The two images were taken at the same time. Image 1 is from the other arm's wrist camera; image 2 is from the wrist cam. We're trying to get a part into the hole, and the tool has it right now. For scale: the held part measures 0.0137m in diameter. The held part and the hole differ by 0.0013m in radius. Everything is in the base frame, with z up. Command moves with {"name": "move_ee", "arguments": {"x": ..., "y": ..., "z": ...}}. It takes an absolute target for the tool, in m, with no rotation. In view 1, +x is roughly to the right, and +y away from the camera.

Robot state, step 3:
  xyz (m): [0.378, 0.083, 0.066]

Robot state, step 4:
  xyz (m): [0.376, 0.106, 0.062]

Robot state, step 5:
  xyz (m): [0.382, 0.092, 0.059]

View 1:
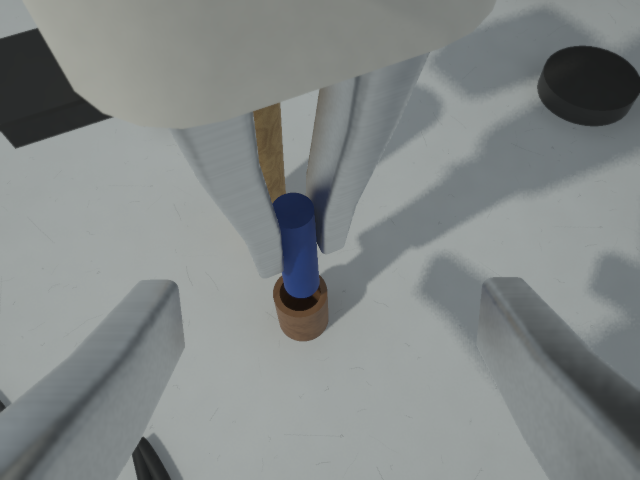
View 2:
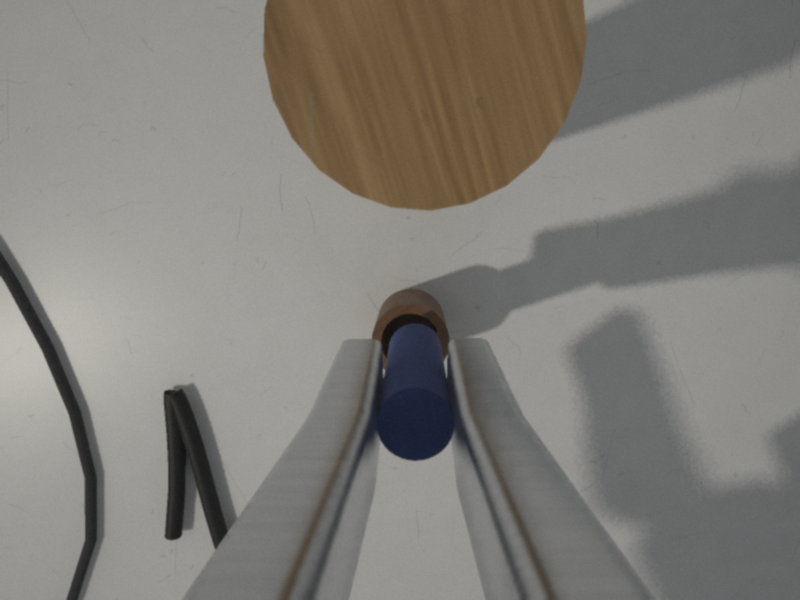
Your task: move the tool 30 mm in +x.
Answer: {"name": "move_ee", "arguments": {"x": 0.412, "y": 0.092, "z": 0.059}}
